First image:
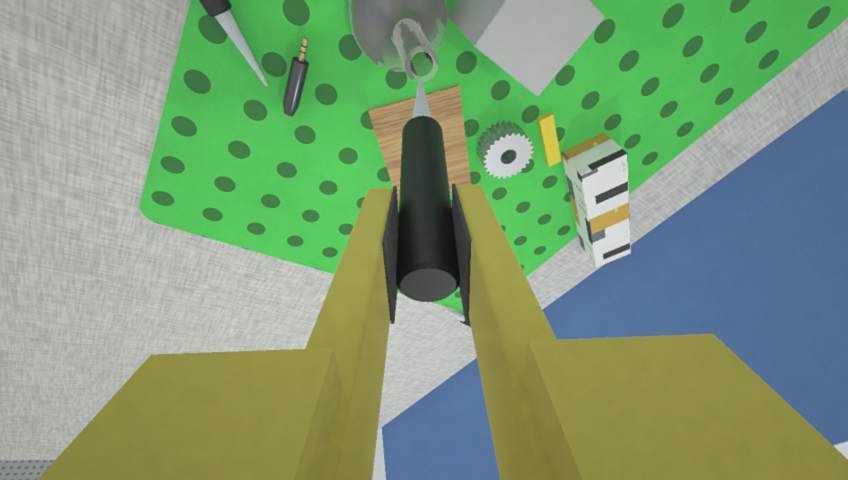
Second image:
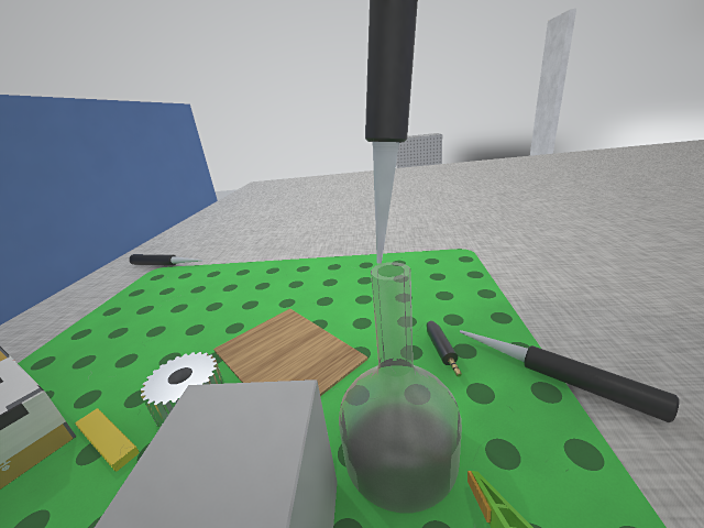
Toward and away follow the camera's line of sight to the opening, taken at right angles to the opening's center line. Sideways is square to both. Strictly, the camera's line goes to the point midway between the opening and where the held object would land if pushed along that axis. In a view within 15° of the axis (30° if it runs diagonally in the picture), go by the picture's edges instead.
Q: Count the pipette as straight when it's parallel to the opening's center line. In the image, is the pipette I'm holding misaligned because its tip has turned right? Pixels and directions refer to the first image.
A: Yes
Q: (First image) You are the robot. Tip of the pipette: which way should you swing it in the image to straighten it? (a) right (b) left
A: b
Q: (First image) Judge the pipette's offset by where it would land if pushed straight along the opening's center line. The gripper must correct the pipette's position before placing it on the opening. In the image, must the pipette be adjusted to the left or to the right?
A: To the right
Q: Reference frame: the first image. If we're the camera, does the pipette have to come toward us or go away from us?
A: toward us
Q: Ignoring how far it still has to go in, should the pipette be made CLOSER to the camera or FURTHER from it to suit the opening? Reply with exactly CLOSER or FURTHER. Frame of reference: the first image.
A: CLOSER
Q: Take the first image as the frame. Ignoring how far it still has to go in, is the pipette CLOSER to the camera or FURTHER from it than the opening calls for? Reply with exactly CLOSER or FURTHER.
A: FURTHER
